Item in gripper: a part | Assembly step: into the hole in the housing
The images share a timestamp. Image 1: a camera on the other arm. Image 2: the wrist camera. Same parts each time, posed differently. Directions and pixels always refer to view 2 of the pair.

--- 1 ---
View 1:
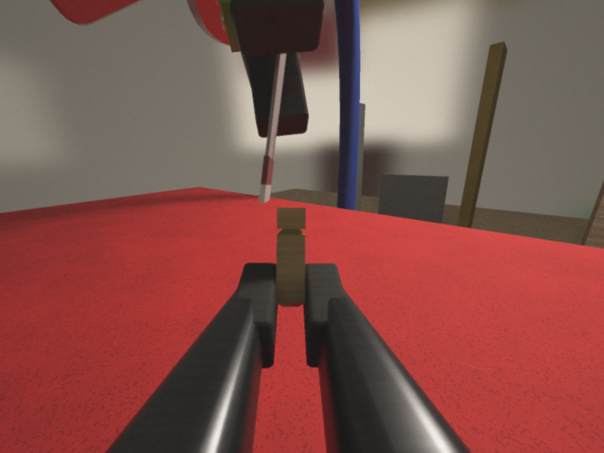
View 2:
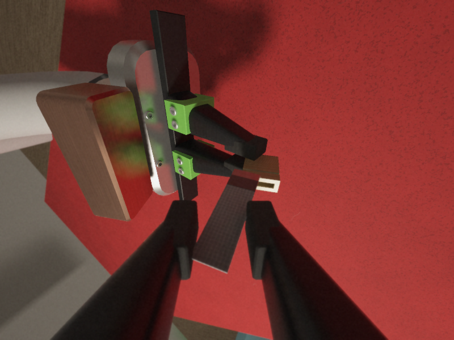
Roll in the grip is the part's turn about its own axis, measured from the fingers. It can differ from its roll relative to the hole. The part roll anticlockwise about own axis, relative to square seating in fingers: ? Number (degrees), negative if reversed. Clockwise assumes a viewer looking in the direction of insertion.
1
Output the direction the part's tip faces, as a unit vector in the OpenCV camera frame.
[0.35, -0.64, 0.69]

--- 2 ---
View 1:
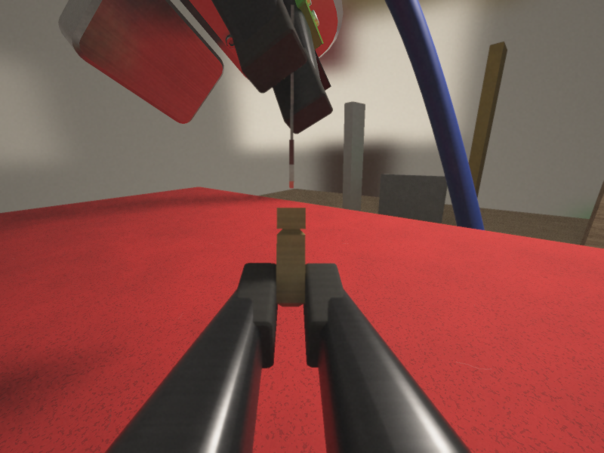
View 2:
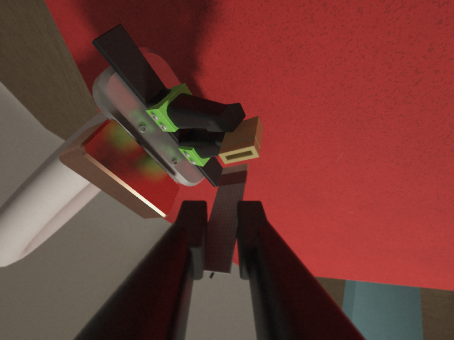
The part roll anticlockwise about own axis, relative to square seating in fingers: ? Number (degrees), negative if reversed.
29
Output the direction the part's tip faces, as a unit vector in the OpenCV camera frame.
[0.20, -0.76, 0.62]

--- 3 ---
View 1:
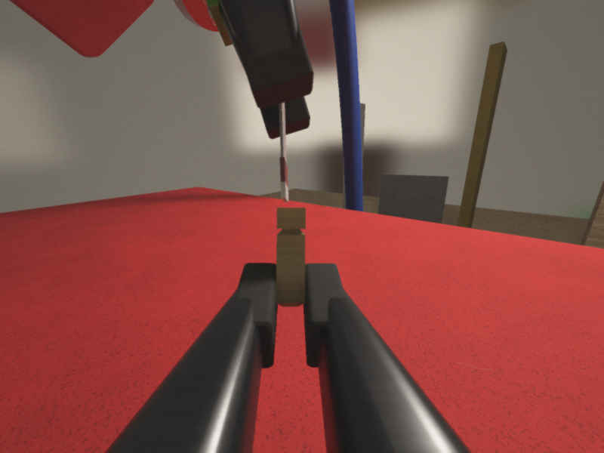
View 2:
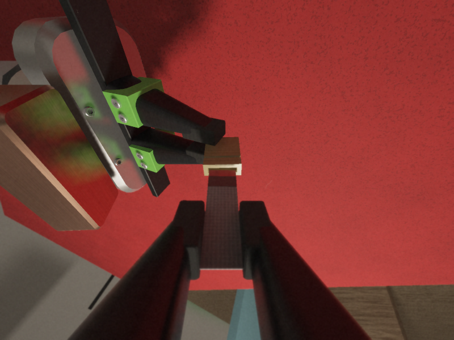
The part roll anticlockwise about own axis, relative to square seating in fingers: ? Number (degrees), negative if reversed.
0
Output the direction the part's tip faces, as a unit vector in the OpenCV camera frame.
[-0.01, -0.67, 0.74]

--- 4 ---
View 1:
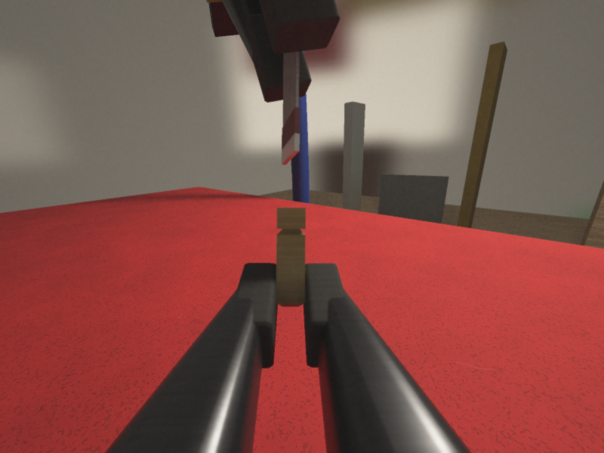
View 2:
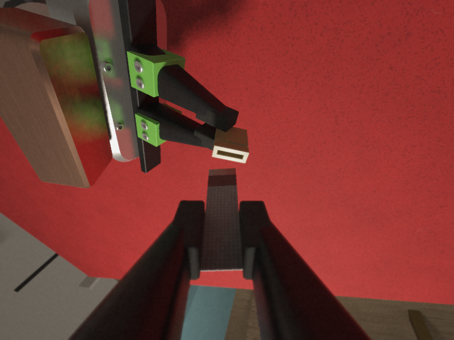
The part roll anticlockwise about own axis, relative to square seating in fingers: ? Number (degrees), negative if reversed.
5
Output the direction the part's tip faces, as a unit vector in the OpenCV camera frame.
[-0.01, -0.70, 0.72]

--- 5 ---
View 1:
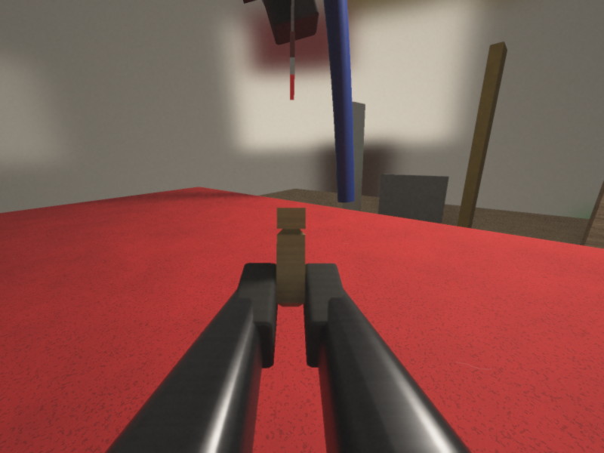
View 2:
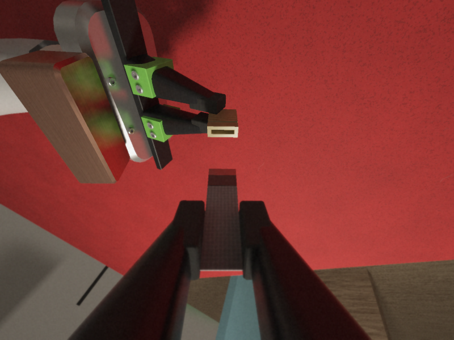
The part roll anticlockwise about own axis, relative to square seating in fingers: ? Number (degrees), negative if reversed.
0
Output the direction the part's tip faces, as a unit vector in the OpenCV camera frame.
[-0.01, -0.70, 0.72]

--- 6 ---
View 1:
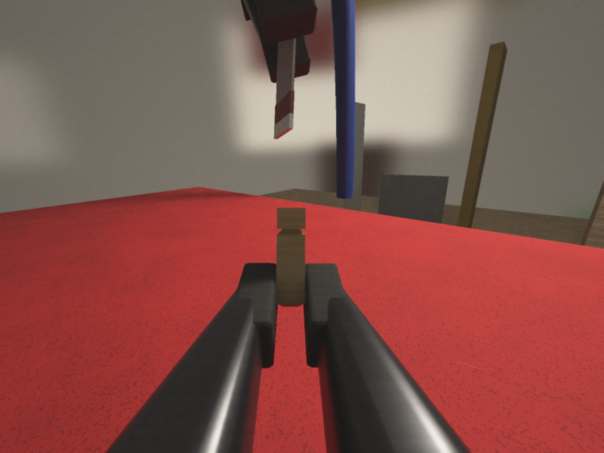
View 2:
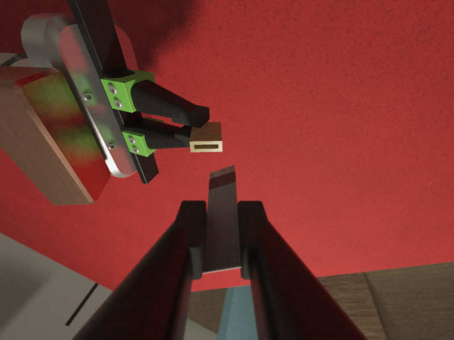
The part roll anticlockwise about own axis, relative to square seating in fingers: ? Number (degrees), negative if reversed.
25
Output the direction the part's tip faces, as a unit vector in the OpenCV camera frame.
[-0.01, -0.70, 0.72]
